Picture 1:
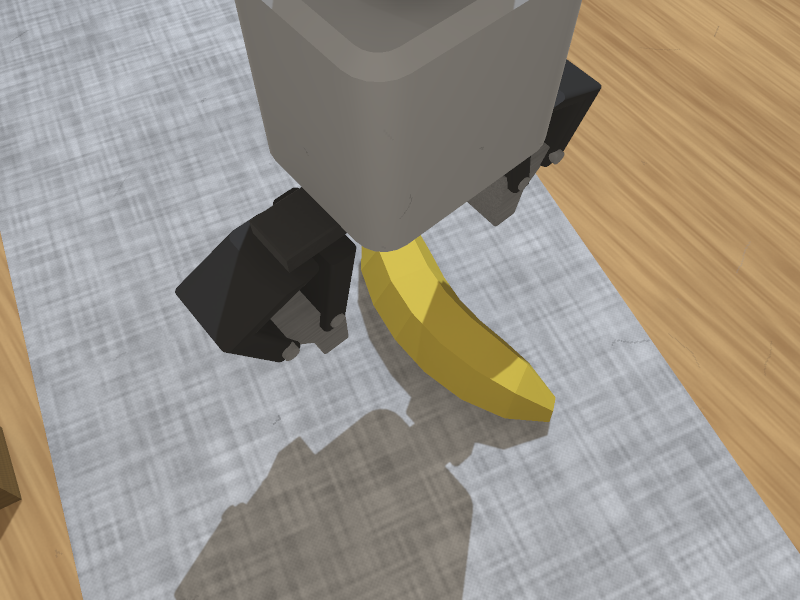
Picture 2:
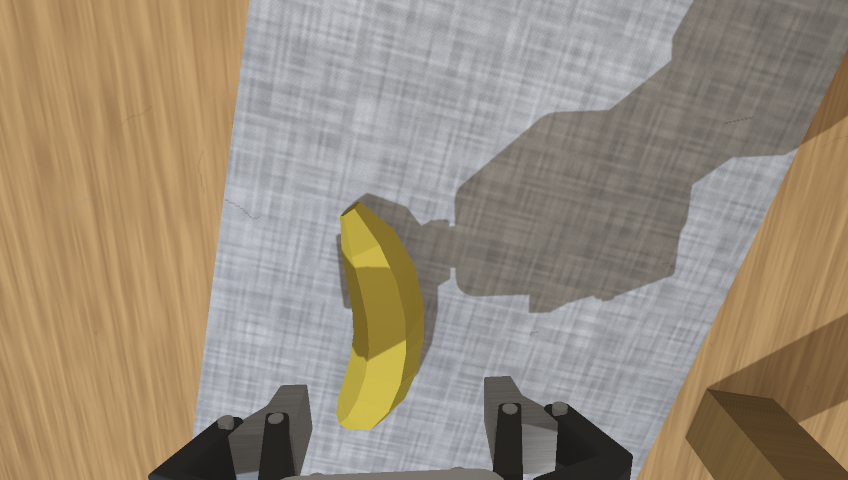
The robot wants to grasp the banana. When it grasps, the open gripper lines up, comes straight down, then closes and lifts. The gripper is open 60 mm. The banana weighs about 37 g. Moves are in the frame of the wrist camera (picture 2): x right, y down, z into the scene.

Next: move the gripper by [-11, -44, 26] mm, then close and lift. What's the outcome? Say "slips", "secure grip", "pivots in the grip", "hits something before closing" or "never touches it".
secure grip

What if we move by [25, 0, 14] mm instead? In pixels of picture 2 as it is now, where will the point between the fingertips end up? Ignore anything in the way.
[466, 392]
